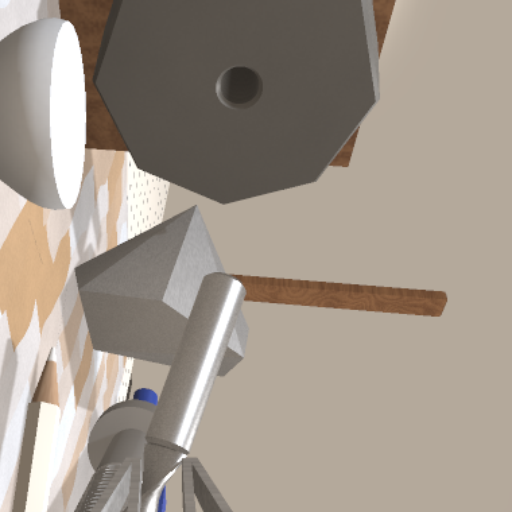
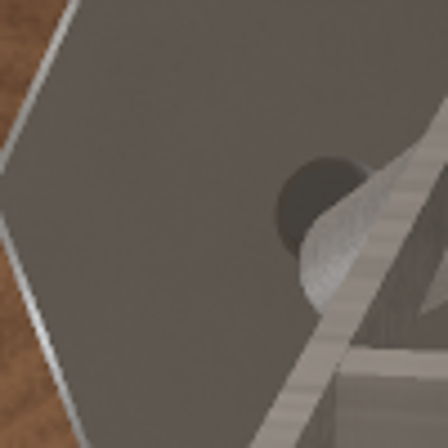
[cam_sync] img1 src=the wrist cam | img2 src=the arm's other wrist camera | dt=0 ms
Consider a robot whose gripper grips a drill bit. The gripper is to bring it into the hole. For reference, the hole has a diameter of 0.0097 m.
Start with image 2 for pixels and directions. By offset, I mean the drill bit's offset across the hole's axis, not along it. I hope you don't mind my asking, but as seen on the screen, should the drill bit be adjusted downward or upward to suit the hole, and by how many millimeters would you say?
Upward, 1 mm
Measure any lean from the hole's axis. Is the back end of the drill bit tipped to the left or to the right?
right
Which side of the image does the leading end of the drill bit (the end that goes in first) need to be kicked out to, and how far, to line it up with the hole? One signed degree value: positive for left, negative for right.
-14.0°
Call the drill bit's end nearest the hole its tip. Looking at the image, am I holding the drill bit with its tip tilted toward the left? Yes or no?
Yes
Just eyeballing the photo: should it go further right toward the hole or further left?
It should go further right.
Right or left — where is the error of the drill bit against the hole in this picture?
Left
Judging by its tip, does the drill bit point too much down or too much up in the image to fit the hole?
down
